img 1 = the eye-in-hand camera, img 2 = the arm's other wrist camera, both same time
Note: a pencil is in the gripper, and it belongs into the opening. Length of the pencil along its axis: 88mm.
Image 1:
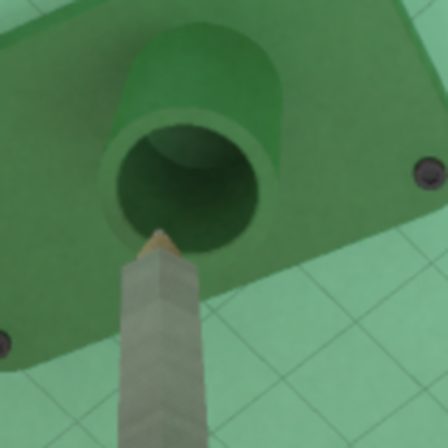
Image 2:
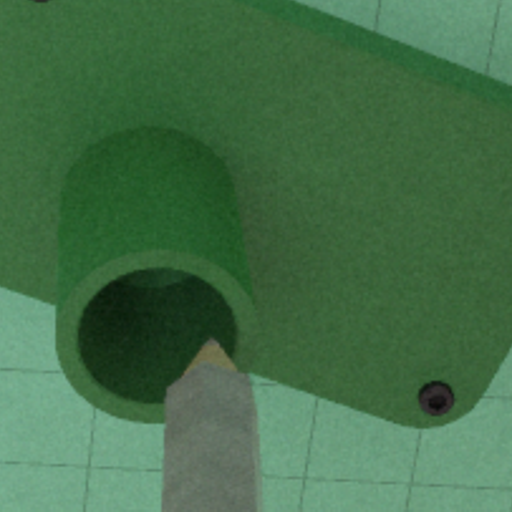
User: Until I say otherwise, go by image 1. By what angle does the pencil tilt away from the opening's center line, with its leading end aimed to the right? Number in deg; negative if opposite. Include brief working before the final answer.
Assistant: Leading end at (159, 233)
30 mm back along its center line: (162, 408)
If it were straight, that would be at (124, 405)
The difference has a component of 38.2 px to the right
At about 11.6 px/mm, that's 38.2 / 11.6 = 3.3 mm
Its rear end leans asin(3.3 / 30) = 6° that way, so its leading end points to the left
=> -6
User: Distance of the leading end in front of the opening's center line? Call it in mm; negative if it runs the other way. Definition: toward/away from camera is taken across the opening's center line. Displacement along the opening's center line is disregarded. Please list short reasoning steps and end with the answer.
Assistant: Image 1: leading end at (159, 233), opening at (187, 191)
Image 2: leading end at (211, 343), opening at (157, 338)
Let g be the gap along the axis, d the offset away from image 1's camera, and s the offset to the right in image 1
s ≈ -2.0 mm
In image 1 it looks 4.9 mm out along the axis: 0.47 g + 0.88 d + 0.01 s = 4.9
In image 2 it looks 0.8 mm out along the axis: 0.57 g - 0.37 d - 0.74 s = 0.8
Solving: g = 1.8 mm, d = 4.6 mm
=> -4.6
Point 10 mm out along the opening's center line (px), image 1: (178, 238)
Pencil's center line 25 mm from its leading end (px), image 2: (213, 504)
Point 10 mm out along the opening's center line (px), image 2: (162, 404)
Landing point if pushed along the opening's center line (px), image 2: (210, 332)
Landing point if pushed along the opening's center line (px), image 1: (161, 225)
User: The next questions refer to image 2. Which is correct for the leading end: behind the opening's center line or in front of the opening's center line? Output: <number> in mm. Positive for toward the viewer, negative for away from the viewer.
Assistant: 0.1
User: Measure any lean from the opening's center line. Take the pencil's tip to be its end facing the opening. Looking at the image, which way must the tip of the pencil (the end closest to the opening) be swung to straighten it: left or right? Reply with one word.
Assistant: left
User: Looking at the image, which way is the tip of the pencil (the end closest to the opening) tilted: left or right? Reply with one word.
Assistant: right
